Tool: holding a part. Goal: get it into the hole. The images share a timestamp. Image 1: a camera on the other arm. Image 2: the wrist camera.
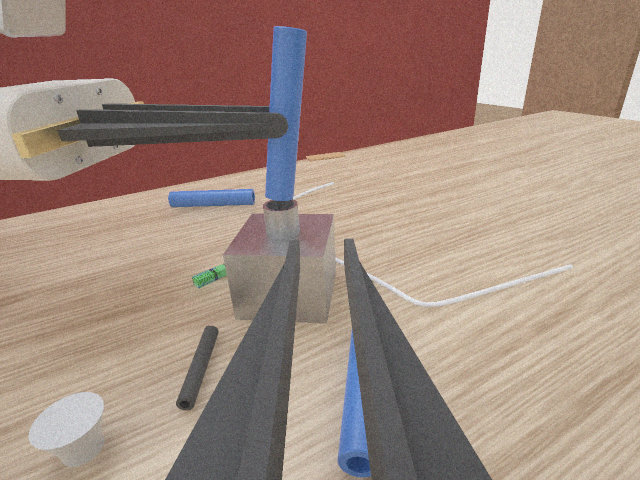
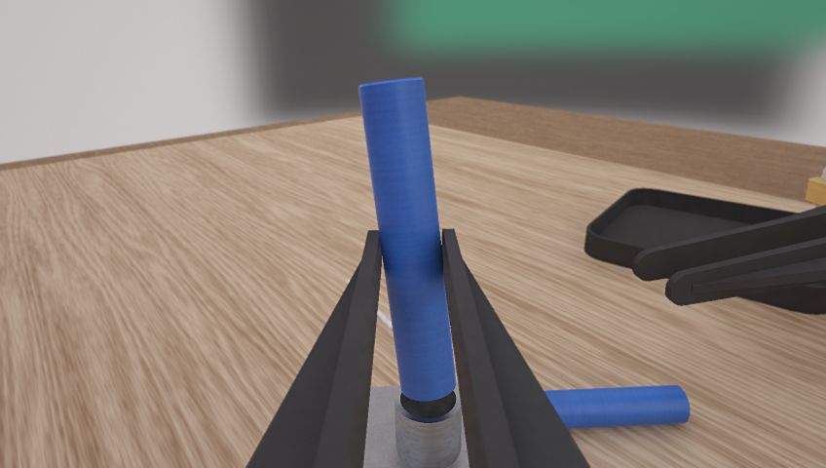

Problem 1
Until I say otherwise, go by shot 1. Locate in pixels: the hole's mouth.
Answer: (280, 204)
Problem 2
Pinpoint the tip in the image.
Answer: (279, 196)
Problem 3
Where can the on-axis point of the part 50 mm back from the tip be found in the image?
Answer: (285, 111)
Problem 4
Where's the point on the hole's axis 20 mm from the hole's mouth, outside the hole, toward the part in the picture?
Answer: (276, 173)
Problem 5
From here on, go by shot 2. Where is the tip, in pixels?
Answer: (428, 384)
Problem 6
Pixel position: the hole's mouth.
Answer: (428, 397)
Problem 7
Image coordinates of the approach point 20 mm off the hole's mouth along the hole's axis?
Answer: (427, 345)
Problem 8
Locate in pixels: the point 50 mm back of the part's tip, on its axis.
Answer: (409, 230)
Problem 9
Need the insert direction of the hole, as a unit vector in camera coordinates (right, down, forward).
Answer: [0.02, 0.92, 0.39]
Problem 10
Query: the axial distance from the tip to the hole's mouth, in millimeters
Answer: 5.2 mm
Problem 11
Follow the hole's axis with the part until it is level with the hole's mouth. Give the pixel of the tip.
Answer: (428, 397)
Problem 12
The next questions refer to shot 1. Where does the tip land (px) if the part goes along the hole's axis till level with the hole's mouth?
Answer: (280, 204)
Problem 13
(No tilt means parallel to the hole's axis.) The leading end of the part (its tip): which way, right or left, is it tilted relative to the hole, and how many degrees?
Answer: Left, 9°
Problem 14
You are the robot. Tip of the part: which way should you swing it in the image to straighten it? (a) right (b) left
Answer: a
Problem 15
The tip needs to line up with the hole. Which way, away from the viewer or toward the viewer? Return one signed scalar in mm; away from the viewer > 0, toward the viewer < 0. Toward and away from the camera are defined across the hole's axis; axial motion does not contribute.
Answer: +0.1
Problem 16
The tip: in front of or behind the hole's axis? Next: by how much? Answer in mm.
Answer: In front, 0.1 mm
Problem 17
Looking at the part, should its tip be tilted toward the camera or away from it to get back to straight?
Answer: away
